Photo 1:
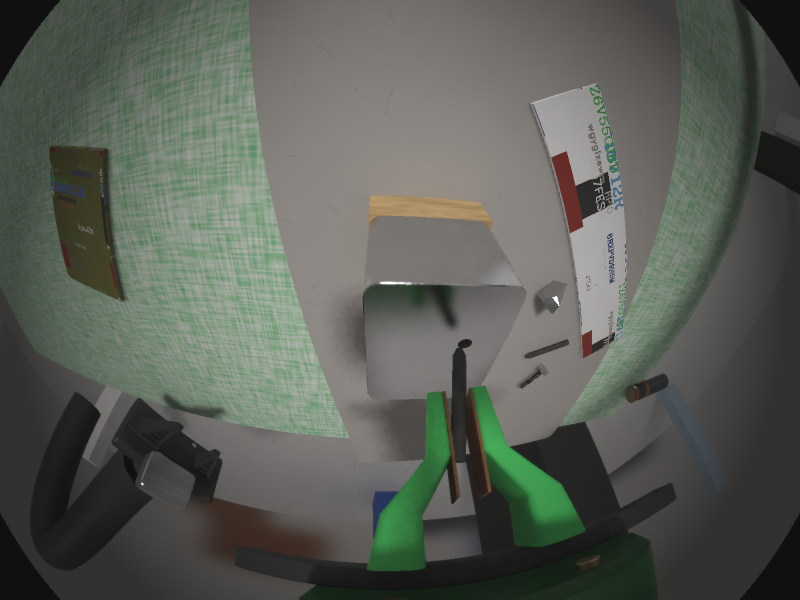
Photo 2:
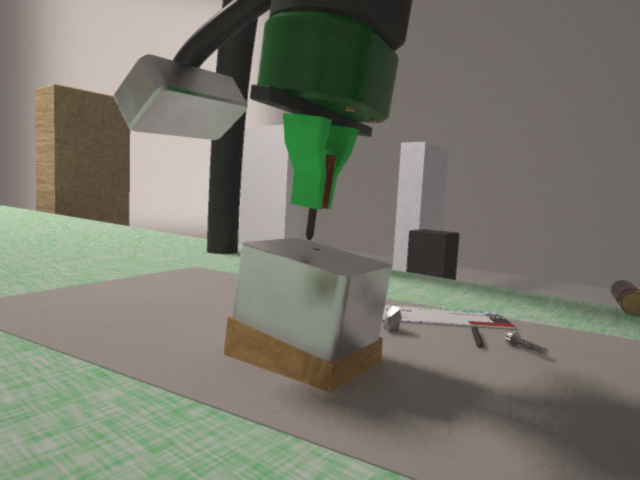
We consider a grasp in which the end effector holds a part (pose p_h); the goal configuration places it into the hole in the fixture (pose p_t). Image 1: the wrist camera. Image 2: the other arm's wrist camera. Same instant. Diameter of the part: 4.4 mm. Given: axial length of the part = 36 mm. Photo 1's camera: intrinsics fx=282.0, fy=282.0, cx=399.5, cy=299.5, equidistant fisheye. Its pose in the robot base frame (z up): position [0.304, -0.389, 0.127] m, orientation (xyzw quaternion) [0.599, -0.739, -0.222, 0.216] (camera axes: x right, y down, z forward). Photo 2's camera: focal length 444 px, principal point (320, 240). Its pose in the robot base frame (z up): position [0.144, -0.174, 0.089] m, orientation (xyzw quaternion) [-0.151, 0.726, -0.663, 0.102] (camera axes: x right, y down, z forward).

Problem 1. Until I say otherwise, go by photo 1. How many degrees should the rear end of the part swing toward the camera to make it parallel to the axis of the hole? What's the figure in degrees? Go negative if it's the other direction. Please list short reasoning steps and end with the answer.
Tip at (459, 349)
30 mm back along its center line: (458, 439)
If it were straight, that would be at (477, 436)
The difference has a component of 0.9 px away from the camera
At about 1.06 px/mm, that's 0.9 / 1.06 = 0.8 mm
Its rear end leans asin(0.8 / 30) = 2° that way, so its tip points toward the camera
Final answer: +2

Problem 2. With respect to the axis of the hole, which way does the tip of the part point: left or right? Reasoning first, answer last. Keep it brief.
Tip at (459, 349)
30 mm back along its center line: (458, 439)
If it were straight, that would be at (477, 436)
The difference has a component of 19.1 px left
At about 3.68 px/mm, that's 19.1 / 3.68 = 5.2 mm
Its rear end leans asin(5.2 / 30) = 10° that way, so its tip points right
Final answer: Right

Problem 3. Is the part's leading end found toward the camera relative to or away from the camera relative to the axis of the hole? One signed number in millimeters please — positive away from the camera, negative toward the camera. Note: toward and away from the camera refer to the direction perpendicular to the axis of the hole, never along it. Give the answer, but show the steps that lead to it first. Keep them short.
Photo 1: tip at (459, 349), hole at (464, 343)
Photo 2: tip at (309, 239), hole at (316, 249)
Let g be the gap along the axis, d the offset away from photo 1's camera, and s the offset to the right in photo 1
s ≈ -2.3 mm
In photo 1 it looks 1.3 mm out along the axis: 0.81 g + 0.59 d + 0.01 s = 1.3
In photo 2 it looks -5.0 mm across the axis (right is positive): 0.97 d + 0.23 s = -5.0
Solving: g = 5.0 mm, d = -4.6 mm
Final answer: -4.6
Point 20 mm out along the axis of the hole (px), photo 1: (476, 393)
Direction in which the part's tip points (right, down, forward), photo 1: [0.11, -0.73, 0.67]
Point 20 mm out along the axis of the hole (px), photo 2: (322, 213)
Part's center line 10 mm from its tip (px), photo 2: (311, 222)
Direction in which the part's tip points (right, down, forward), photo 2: [-0.13, 0.93, 0.34]
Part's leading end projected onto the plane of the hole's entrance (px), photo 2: (307, 248)
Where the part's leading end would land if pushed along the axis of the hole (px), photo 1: (456, 337)
